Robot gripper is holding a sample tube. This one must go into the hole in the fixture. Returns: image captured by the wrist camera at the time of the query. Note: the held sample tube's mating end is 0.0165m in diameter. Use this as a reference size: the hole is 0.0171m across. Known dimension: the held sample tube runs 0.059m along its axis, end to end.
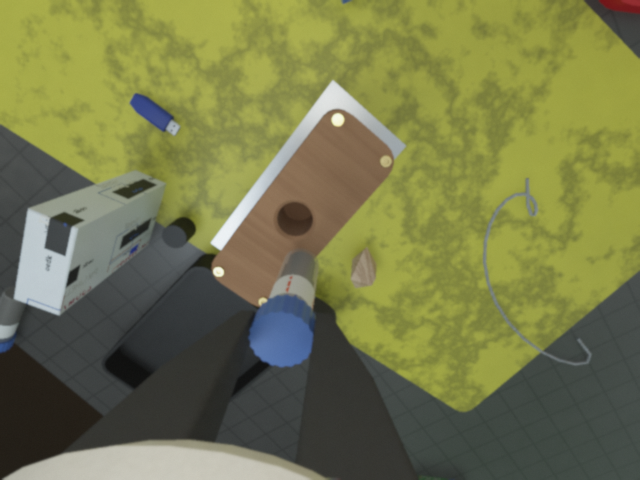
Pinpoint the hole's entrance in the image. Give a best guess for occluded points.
(294, 220)
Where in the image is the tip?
(301, 263)
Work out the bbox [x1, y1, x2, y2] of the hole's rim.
[276, 202, 312, 237]
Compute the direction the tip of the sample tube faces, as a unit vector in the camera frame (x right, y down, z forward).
[0.06, -0.34, 0.94]
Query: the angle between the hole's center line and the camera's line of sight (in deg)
19
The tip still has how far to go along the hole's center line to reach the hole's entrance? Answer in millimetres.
8 mm
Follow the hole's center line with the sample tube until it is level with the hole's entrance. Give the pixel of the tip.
(302, 256)
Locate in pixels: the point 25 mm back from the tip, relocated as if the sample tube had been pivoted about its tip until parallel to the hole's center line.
(296, 290)
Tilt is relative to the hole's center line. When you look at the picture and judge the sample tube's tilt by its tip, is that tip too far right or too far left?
The tip is too far right.
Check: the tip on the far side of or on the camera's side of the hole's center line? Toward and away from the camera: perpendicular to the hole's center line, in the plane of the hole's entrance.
Far side
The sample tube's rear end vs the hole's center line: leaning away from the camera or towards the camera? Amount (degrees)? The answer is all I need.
1° towards
